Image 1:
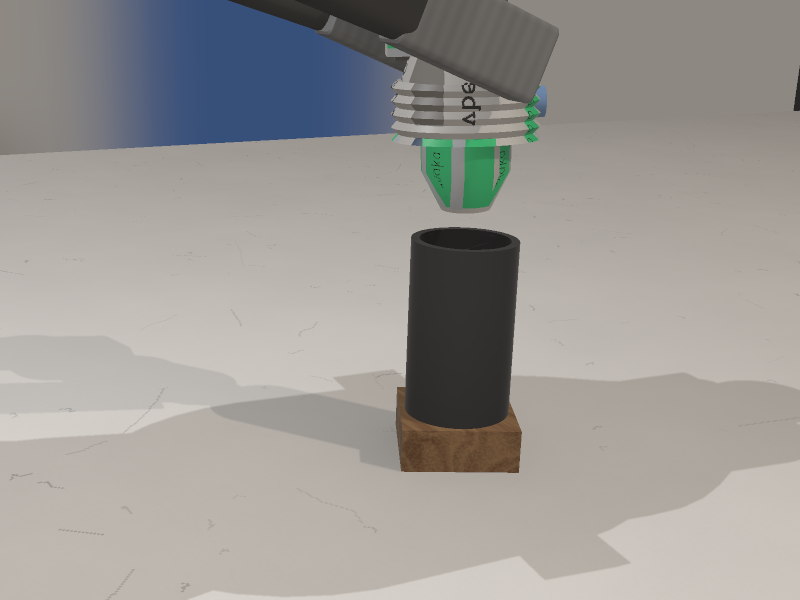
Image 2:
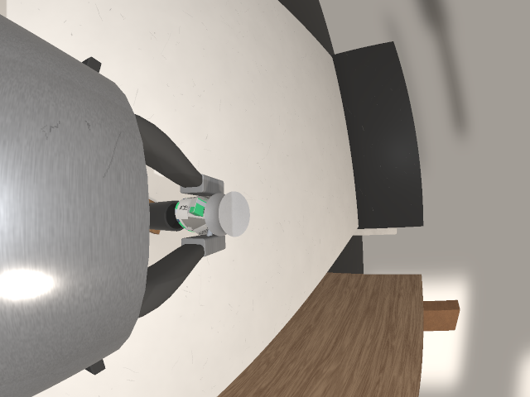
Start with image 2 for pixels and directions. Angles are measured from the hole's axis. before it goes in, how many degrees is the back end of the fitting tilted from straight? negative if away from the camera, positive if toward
+2.9°
